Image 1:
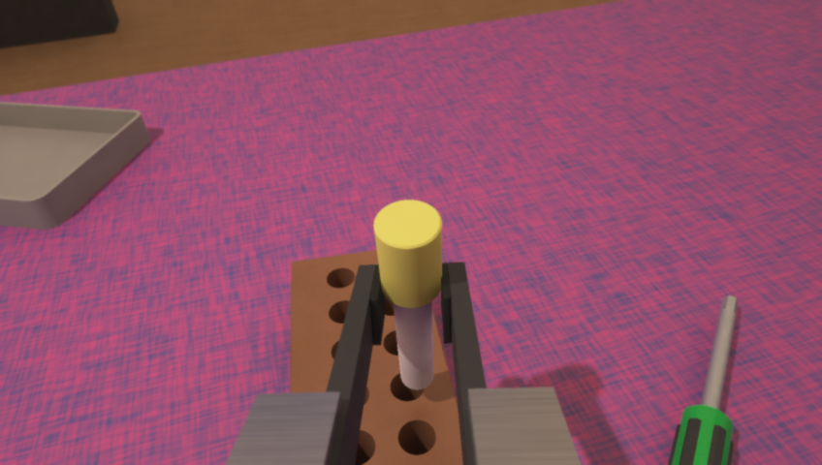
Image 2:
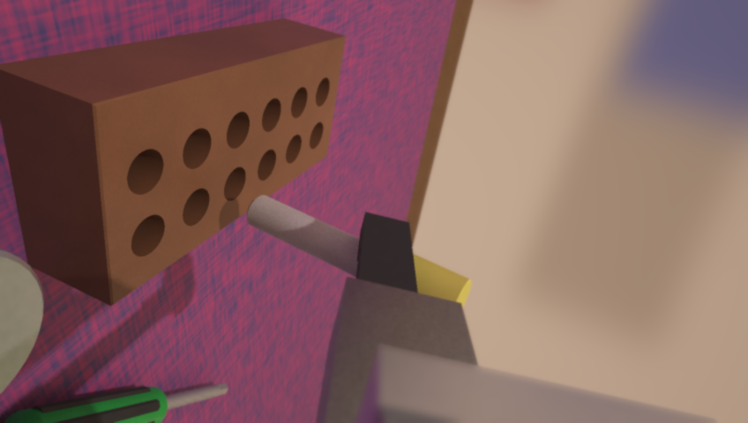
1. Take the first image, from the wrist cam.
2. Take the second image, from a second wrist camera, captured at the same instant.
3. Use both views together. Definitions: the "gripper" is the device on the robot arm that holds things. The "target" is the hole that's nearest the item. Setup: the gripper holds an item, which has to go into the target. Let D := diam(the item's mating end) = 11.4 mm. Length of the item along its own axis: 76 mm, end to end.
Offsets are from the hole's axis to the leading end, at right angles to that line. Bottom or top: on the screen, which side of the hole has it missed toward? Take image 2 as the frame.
bottom
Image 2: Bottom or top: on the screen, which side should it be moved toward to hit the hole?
top
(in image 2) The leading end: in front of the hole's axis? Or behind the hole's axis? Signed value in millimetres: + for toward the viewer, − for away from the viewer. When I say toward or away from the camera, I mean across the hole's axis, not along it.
2.4
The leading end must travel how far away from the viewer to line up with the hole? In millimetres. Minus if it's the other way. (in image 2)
2.4
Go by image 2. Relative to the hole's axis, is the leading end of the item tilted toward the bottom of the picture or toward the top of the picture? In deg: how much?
up, 3°
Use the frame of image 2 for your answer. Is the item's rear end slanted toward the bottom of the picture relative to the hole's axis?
yes
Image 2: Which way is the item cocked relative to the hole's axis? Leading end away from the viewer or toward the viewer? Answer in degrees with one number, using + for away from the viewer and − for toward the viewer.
6
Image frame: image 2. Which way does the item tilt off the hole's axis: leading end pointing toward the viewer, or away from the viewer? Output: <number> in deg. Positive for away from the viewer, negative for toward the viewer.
6
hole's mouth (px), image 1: (407, 386)
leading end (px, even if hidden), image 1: (417, 376)
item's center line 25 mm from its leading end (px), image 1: (414, 336)
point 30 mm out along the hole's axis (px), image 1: (403, 332)
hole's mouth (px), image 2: (235, 184)
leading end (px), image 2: (255, 209)
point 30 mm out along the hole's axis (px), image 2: (309, 213)
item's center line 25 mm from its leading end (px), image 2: (314, 237)
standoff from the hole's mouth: 12.0 mm
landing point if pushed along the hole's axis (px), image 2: (225, 197)
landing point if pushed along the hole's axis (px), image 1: (418, 396)
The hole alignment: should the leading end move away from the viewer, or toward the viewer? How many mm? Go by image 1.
away, 4.7 mm
